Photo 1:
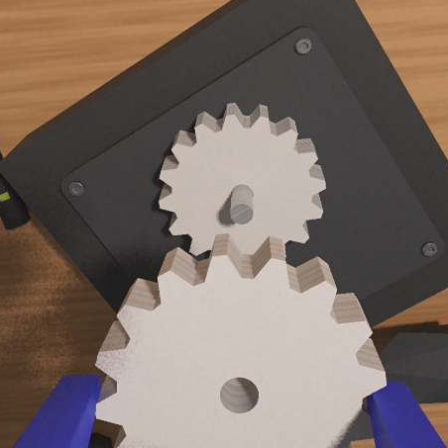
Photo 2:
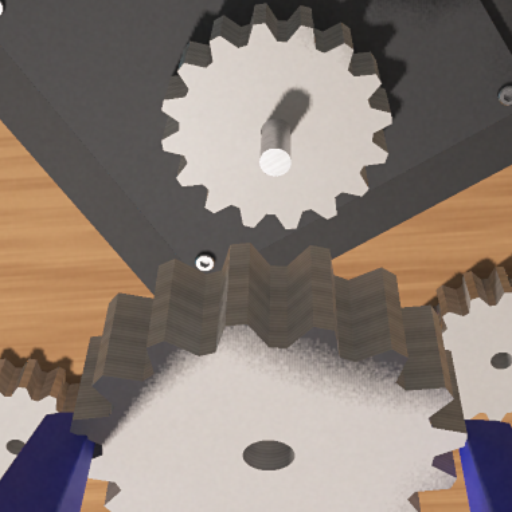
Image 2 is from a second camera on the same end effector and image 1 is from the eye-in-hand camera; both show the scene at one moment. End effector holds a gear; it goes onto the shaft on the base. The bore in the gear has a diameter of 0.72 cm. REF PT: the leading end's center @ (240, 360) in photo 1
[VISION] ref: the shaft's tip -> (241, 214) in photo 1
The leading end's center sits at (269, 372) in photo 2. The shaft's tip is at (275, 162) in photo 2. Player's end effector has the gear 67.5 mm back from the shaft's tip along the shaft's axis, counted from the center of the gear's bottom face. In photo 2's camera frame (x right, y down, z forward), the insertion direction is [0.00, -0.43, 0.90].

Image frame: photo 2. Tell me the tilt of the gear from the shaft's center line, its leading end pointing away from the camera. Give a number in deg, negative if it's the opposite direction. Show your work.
Leading end at (269, 372)
10 mm back along its center line: (269, 431)
If it were straight, that would be at (268, 422)
The difference has a component of 9.7 px away from the camera
At about 5.38 px/mm, that's 9.7 / 5.38 = 1.8 mm
Its back end leans asin(1.8 / 10) = 10° that way, so its leading end points towards the camera
Answer: -10
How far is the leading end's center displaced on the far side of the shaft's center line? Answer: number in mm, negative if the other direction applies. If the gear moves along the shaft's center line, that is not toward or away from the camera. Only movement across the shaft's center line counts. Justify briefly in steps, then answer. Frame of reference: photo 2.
Photo 2: leading end at (269, 372), shaft at (275, 162)
Photo 1: leading end at (240, 360), shaft at (241, 214)
Let g be the gap along the axis, d the offset away from photo 2's camera, and s the offset to the right in photo 2
s ≈ 0.0 mm
In photo 2 it looks 31.3 mm out along the axis: 0.48 g + 0.88 d = 31.3
In photo 1 it looks 29.7 mm out along the axis: 0.42 g - 0.91 d - 0.02 s = 29.7
Solving: g = 67.7 mm, d = -1.4 mm
Answer: -1.4
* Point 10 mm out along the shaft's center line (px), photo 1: (241, 228)
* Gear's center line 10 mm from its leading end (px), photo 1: (239, 385)
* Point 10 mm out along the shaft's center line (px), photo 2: (274, 185)
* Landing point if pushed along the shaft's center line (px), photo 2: (275, 156)
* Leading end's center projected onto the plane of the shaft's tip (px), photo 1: (241, 218)
